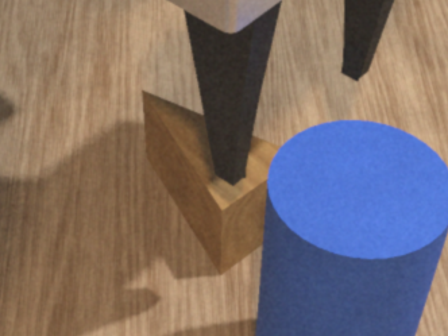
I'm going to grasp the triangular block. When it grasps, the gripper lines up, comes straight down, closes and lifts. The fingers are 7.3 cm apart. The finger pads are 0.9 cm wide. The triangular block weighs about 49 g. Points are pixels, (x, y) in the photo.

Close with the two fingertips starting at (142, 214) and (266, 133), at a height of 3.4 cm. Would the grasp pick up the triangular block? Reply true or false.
true
